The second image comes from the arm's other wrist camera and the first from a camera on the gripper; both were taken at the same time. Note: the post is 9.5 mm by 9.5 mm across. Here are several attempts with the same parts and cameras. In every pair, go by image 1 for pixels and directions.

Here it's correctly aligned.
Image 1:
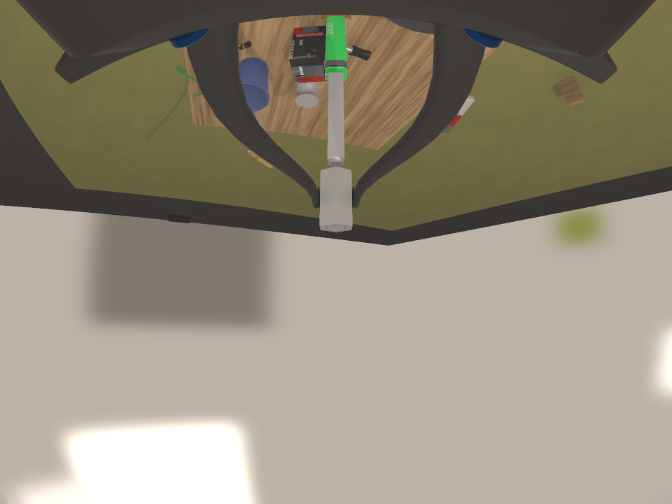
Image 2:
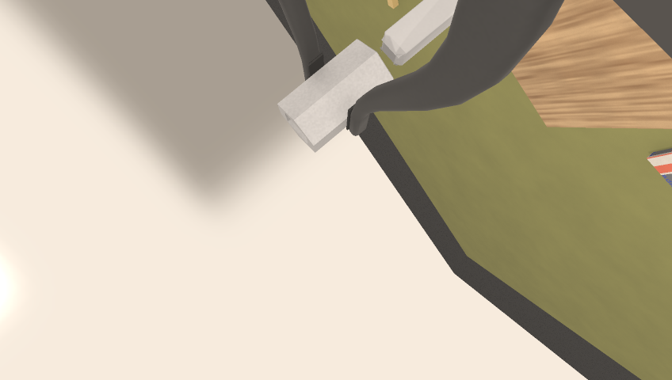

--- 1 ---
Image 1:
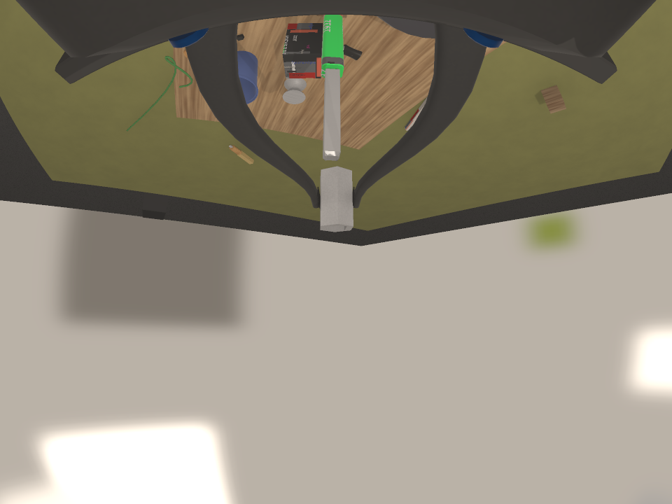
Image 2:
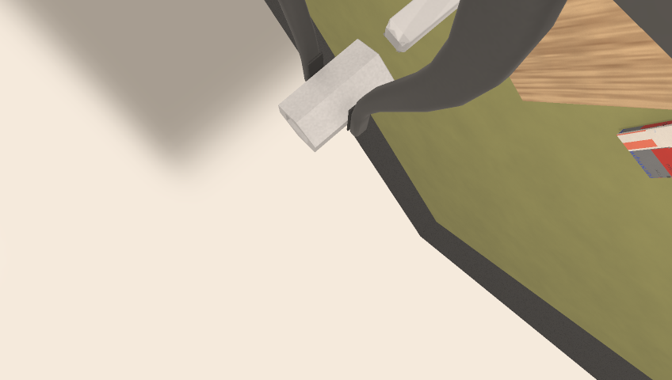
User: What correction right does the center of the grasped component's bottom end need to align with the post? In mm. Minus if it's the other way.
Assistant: -2.4

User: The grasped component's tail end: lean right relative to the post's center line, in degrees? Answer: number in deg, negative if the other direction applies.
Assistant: 1
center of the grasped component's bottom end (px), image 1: [335, 173]
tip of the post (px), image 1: [331, 158]

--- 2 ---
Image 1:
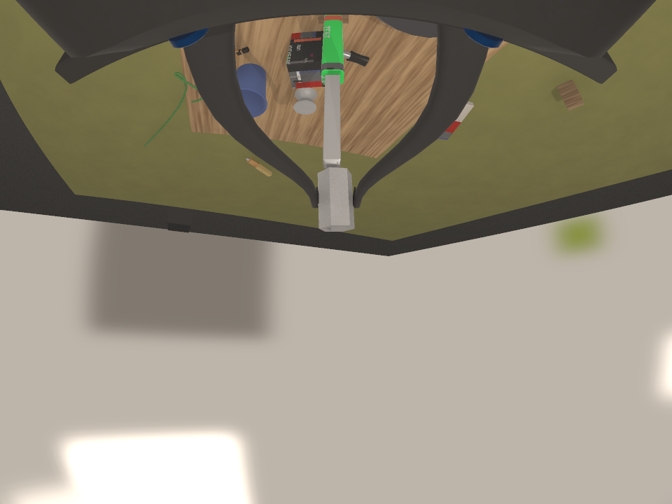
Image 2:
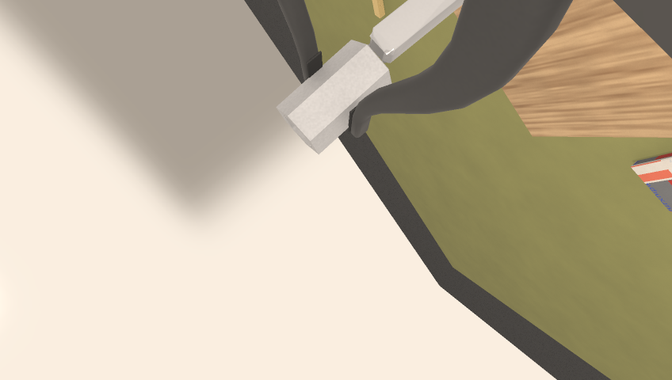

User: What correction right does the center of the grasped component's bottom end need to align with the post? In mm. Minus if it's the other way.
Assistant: -1.6

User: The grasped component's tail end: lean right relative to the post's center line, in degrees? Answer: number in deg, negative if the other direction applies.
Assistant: 2
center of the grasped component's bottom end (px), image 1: [334, 173]
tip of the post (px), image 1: [331, 166]

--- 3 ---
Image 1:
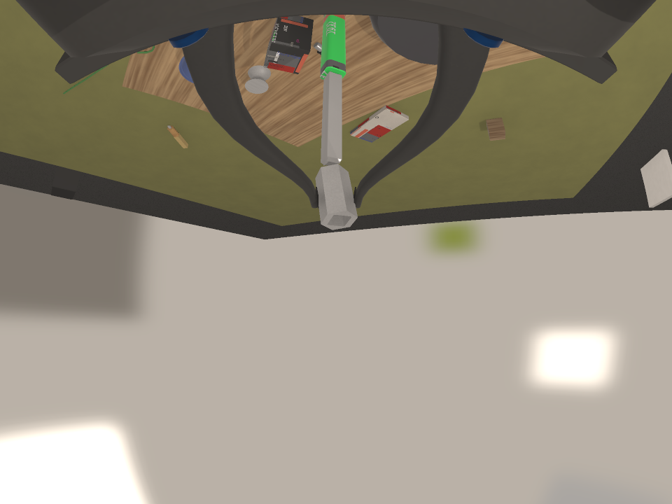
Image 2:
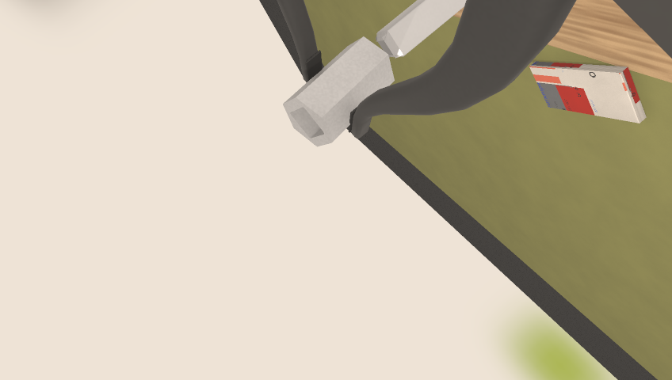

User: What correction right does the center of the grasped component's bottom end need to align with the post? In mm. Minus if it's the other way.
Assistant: -0.4

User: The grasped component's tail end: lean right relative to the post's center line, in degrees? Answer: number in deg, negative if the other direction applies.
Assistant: 8
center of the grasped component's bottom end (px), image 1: [331, 174]
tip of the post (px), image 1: [331, 164]

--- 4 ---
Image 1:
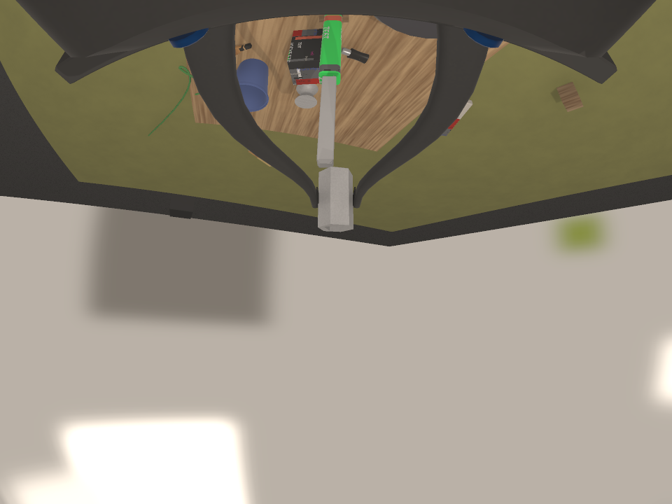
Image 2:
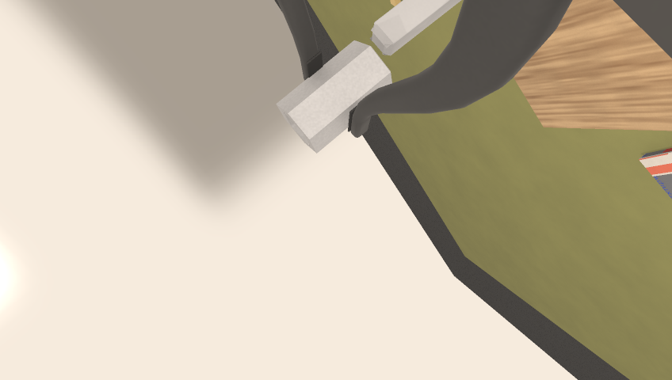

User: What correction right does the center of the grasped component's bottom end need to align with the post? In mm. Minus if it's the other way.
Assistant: -6.3

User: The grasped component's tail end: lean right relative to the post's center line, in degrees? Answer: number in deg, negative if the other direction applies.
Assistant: 2
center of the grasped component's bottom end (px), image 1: [335, 173]
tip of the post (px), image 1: [325, 165]
